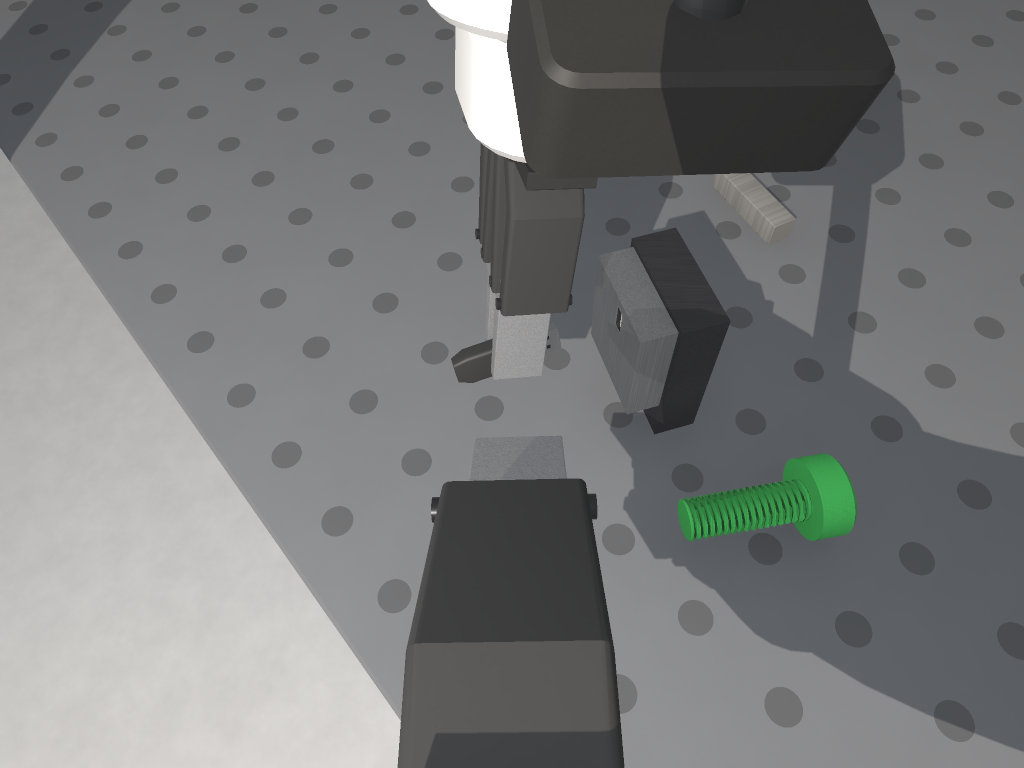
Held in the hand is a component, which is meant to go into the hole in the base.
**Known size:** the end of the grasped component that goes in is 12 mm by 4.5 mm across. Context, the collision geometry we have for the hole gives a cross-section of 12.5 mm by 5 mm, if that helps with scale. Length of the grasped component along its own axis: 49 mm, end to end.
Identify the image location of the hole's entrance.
(619, 319)

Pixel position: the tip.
(558, 335)

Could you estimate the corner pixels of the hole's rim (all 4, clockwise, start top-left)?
(618, 306), (622, 315), (619, 332), (615, 323)

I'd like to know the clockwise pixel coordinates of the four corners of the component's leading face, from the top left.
(554, 322), (558, 328), (561, 348), (558, 342)

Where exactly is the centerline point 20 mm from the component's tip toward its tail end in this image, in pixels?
(516, 349)

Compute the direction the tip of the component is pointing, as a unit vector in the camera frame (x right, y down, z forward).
[0.94, -0.33, 0.10]

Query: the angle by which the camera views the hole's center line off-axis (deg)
73

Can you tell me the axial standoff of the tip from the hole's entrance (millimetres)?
28.2

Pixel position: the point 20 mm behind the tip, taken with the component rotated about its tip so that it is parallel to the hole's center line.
(515, 346)

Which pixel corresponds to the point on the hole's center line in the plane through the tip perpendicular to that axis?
(559, 335)

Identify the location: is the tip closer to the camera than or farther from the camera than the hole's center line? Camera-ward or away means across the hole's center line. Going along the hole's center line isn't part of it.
Farther

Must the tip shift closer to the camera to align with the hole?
Yes

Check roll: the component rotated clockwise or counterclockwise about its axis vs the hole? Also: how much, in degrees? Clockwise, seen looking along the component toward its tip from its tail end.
14° counterclockwise

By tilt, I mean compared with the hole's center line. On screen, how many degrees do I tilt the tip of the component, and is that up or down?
4°, down
